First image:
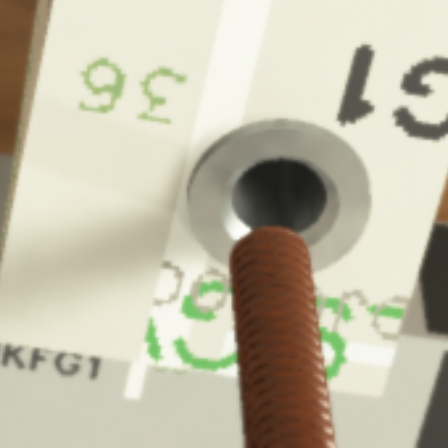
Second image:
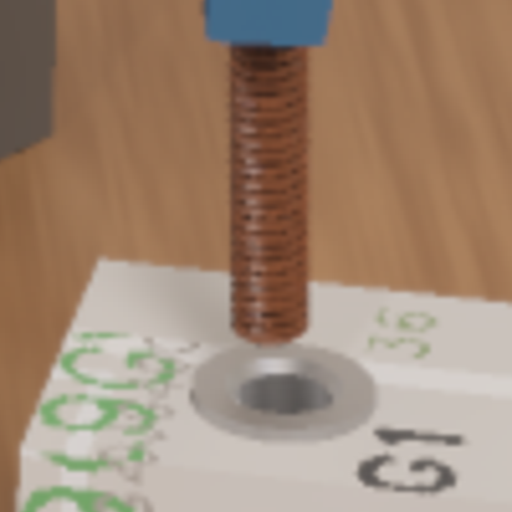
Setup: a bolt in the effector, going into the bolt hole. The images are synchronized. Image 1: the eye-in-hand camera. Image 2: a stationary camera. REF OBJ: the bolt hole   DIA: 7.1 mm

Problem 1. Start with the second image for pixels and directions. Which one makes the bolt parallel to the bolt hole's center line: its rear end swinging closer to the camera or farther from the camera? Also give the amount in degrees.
Farther, 3.0°
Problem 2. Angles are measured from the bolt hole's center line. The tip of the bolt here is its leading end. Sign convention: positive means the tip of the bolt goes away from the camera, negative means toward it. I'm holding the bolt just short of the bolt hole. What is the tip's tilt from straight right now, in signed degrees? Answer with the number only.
3.0
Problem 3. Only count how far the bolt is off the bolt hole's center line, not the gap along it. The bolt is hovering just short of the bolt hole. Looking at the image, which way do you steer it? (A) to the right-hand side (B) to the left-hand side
A
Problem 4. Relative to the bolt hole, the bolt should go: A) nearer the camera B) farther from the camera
A
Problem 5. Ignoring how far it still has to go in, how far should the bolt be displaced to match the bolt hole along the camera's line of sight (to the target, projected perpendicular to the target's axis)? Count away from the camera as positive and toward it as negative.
-0.8 mm
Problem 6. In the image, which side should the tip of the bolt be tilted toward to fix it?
Left
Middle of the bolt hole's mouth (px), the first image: (279, 205)
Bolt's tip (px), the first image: (268, 255)
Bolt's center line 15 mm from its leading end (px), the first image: (285, 410)
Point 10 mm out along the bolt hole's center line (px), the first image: (283, 294)
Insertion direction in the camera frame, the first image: [-0.04, -0.40, 0.92]
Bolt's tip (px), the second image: (270, 327)
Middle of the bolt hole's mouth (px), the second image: (283, 385)
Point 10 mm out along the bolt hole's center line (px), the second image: (289, 264)
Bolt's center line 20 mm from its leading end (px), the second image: (269, 87)
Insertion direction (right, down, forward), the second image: [-0.07, 0.88, 0.46]
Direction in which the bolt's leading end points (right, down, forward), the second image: [-0.03, 0.86, 0.51]
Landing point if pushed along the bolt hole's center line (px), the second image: (268, 379)
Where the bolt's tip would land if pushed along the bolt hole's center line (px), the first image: (267, 218)
